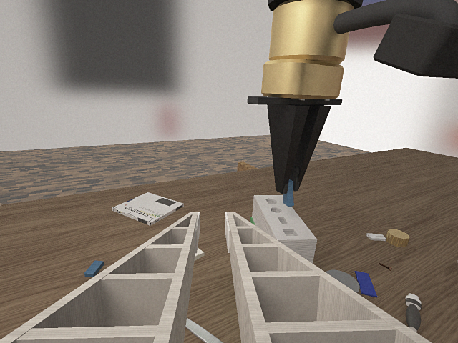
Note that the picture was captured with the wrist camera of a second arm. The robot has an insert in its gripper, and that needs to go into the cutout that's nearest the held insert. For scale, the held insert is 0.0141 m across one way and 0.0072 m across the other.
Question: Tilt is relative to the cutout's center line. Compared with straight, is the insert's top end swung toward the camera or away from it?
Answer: The top end is swung away from the camera.
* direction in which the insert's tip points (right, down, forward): [0.10, 0.98, 0.14]
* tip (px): x=288, y=205

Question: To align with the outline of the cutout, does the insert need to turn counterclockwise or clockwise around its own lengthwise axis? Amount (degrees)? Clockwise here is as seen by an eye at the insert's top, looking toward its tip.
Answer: Unclear from this view: probably between 25.0 deg clockwise and 10.0 deg counterclockwise. I'd look again from closer, or from another side.
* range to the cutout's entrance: 28.7 cm
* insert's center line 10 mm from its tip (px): x=288, y=196

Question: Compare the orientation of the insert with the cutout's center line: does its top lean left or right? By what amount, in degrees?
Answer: 10.8 deg left

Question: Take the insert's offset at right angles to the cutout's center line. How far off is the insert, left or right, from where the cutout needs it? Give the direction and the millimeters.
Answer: 4 mm right

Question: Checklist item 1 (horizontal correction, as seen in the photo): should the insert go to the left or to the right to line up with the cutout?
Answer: Left
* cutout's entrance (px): x=282, y=220
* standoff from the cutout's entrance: 1.9 cm
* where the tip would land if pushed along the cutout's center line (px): x=286, y=220

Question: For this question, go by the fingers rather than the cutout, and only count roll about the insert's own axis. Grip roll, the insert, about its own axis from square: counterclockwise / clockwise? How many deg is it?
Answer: Can't tell exactly from this view: probably between 33.0 deg clockwise and 2.0 deg counterclockwise. A closer look or another angle would help.
